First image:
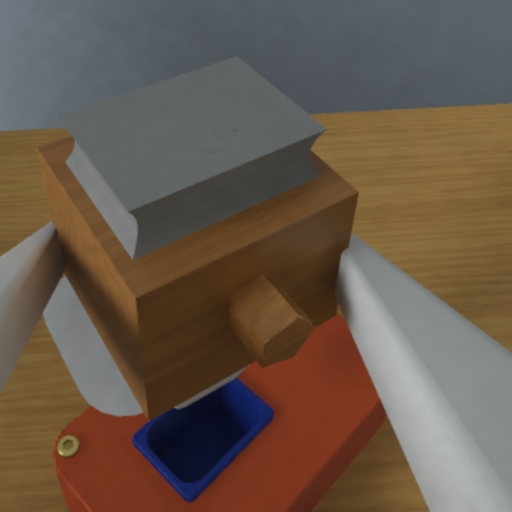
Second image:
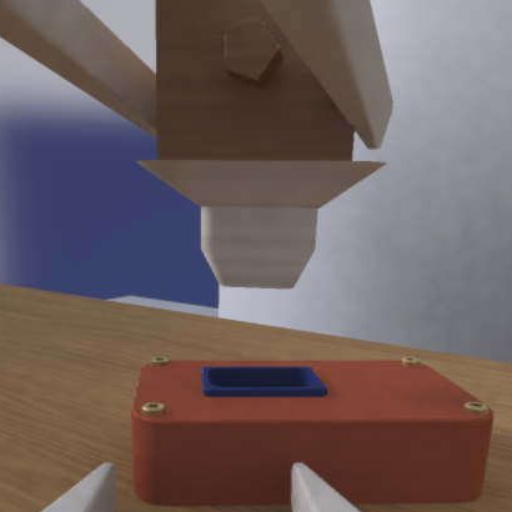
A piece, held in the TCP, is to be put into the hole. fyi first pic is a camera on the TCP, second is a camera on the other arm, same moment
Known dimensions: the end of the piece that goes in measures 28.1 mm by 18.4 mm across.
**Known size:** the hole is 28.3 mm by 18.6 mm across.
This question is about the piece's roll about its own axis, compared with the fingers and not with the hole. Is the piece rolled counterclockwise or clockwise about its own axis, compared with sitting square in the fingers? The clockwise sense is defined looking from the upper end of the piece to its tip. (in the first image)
counterclockwise
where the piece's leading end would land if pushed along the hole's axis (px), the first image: x=197, y=426
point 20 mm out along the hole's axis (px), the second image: x=264, y=302
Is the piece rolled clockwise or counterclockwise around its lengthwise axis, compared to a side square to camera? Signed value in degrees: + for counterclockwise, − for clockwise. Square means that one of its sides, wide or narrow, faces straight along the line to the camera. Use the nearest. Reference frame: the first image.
30
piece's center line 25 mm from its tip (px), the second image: x=261, y=183
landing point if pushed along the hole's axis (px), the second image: x=254, y=375
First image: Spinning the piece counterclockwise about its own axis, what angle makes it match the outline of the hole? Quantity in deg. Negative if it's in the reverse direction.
13
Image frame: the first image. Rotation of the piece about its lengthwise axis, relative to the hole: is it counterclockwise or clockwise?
clockwise
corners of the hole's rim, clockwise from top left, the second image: x=207, y=367, x=306, y=367, x=321, y=387, x=210, y=387
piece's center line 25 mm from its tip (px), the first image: x=194, y=305
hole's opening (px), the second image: x=261, y=376
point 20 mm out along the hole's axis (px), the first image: x=203, y=380
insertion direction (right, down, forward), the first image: [0.00, 0.79, 0.62]
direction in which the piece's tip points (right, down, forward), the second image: [-0.01, 0.96, 0.29]
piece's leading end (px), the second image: x=257, y=284
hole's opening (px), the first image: x=204, y=424
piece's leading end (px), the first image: x=195, y=372
